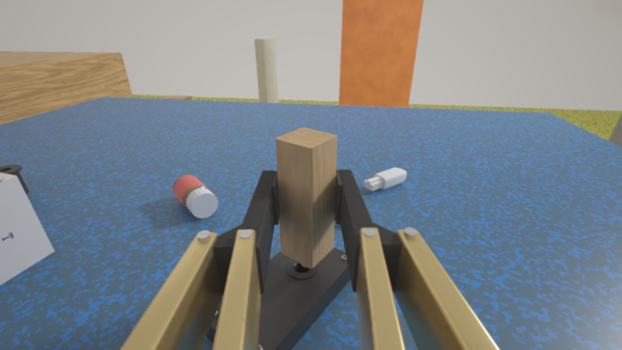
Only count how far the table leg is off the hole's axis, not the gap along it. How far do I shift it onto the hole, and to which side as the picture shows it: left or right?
3.3 mm to the left
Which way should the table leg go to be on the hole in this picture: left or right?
left
